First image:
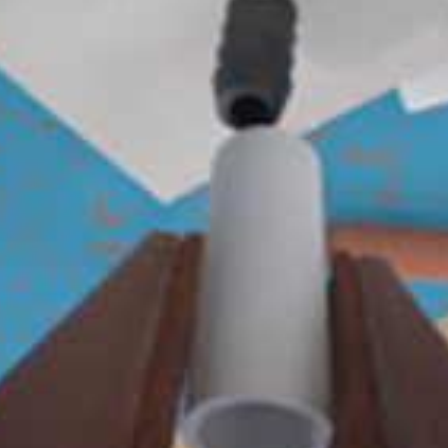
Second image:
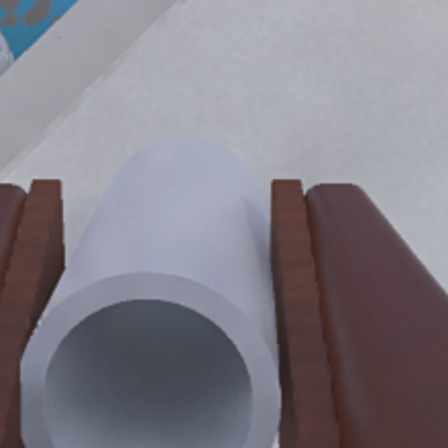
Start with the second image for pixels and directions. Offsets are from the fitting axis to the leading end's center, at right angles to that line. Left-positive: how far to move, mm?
-3.0 mm
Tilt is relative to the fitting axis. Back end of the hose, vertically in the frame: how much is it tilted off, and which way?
10°, down
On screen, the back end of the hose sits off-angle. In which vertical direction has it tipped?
Down
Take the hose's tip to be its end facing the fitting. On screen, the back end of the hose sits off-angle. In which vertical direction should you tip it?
Up
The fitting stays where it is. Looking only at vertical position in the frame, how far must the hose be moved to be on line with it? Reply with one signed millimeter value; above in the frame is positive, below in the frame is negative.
-7.2 mm
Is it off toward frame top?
Yes
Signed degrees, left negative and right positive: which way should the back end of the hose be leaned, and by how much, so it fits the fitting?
+2°
